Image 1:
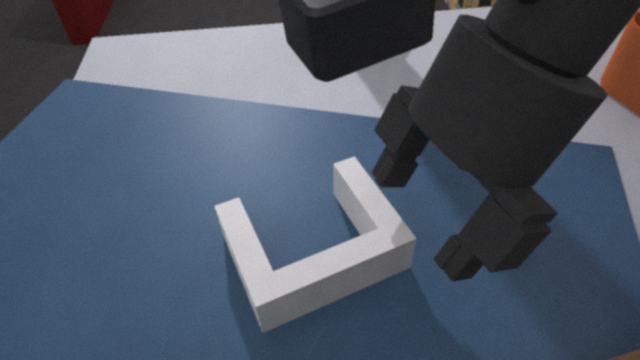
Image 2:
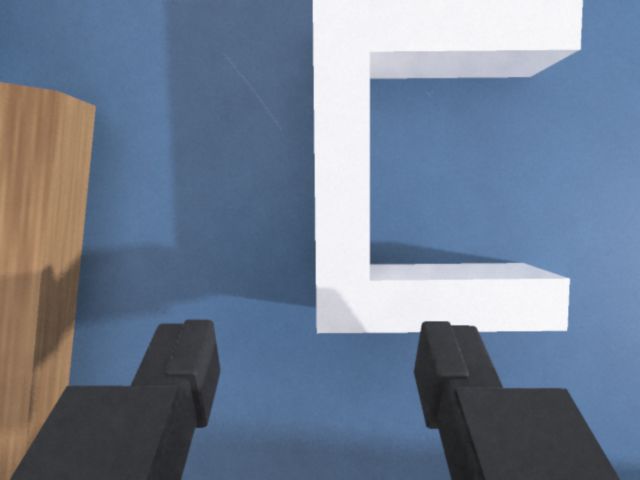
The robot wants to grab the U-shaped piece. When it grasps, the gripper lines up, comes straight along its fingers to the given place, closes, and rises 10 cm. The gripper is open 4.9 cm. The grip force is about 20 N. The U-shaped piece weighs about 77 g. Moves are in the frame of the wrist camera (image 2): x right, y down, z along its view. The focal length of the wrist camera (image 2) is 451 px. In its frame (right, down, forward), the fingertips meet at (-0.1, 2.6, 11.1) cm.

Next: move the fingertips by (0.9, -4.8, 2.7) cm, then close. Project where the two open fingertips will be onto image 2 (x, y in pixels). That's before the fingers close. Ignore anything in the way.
(268, 167) and (428, 169)

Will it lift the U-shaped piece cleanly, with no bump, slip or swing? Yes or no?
Yes

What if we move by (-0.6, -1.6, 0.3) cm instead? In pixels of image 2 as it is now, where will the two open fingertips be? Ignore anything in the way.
(197, 278) and (392, 279)

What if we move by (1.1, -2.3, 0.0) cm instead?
(263, 253) and (463, 254)

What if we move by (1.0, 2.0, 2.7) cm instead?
(269, 390) and (429, 391)

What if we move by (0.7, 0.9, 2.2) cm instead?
(258, 358) and (424, 359)

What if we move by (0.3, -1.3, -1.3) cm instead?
(219, 300) and (446, 301)

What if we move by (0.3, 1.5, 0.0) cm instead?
(231, 406) and (431, 407)
